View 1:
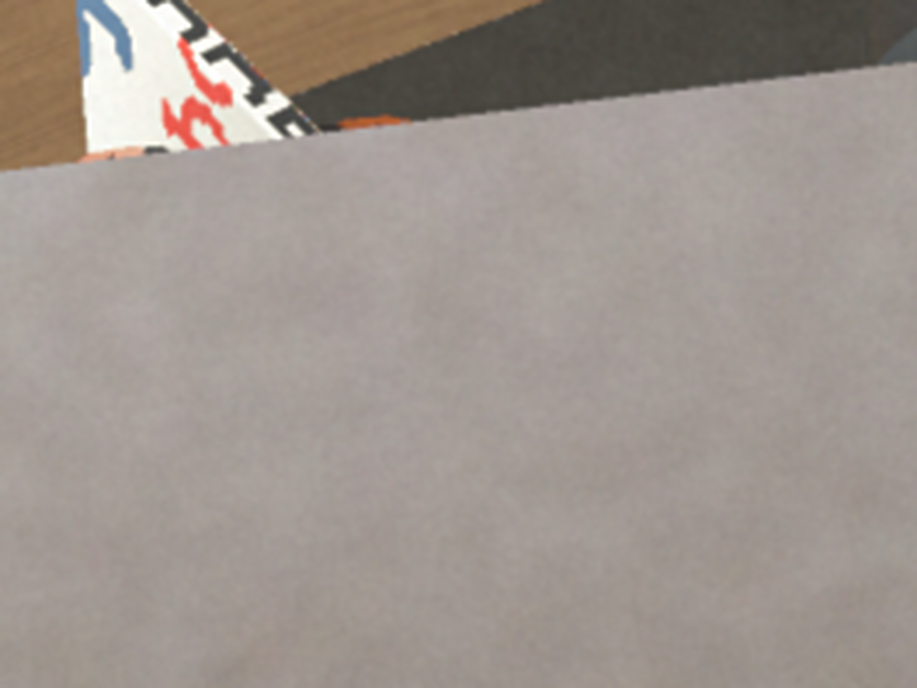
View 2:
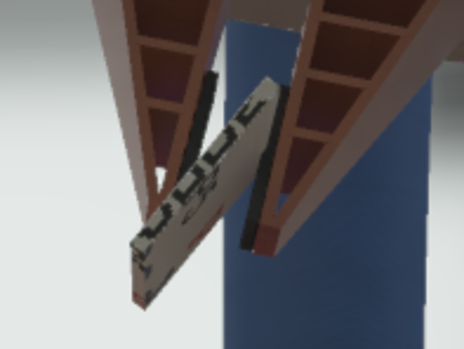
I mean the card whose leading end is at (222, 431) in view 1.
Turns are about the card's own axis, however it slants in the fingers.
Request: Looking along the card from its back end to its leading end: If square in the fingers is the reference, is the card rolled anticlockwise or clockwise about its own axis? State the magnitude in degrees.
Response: 25.8° anticlockwise
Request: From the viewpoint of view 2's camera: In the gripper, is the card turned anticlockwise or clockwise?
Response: clockwise
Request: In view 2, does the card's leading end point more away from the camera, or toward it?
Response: toward
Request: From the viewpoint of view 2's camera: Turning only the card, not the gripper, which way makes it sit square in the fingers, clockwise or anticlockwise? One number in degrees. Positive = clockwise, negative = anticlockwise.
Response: -25.8
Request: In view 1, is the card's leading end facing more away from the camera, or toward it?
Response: away
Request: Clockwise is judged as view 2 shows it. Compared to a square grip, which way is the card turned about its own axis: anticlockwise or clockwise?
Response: clockwise
